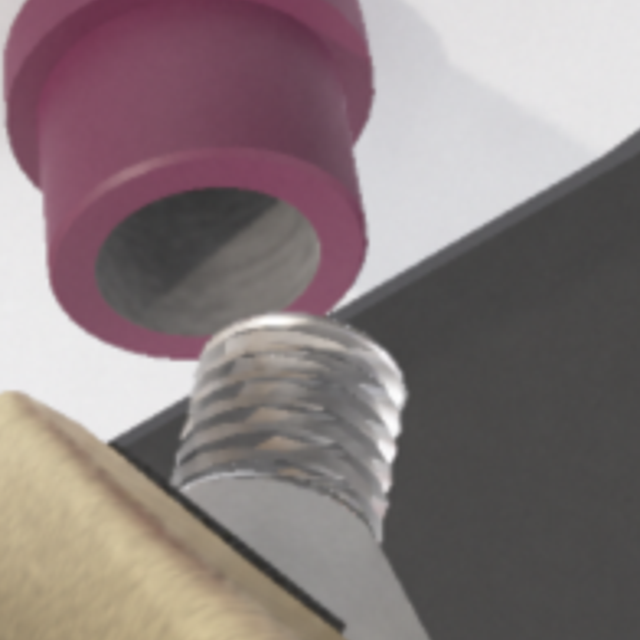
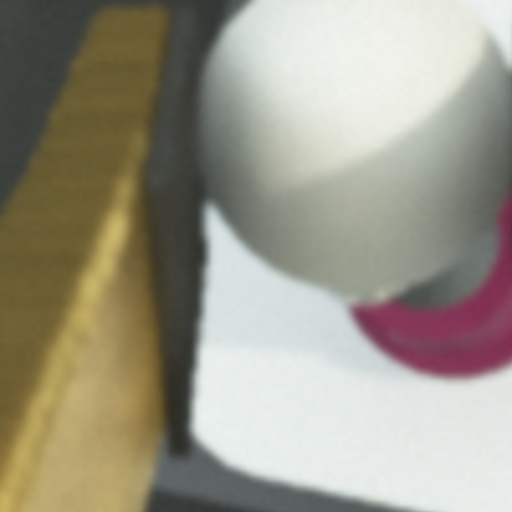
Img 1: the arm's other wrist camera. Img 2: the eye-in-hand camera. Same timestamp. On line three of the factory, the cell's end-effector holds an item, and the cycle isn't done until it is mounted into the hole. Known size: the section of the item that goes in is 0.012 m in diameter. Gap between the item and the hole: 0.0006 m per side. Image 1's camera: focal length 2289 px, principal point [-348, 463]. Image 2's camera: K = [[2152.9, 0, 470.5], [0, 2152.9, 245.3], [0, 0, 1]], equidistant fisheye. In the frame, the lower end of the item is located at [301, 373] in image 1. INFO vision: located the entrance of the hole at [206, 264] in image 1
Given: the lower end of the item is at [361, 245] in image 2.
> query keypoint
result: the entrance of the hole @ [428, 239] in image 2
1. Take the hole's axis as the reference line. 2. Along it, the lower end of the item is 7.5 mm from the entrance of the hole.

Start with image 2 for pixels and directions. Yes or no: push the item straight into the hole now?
No. Tilt the item's back end 11° left and 10° toward the bottom of the picture, pivoting on its leading end. Shift the item 5 mm right and 2 mm toward the top of the picture. Then push it straight in.

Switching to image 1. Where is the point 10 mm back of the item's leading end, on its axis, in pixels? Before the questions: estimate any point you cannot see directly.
[273, 513]

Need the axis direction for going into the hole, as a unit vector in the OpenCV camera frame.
[0.06, -0.80, 0.60]

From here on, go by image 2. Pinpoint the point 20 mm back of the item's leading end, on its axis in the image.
[359, 162]

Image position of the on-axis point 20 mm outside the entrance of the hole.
[386, 201]

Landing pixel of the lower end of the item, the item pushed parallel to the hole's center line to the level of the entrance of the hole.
[377, 258]

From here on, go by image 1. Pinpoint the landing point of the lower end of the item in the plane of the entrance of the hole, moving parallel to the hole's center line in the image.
[287, 276]
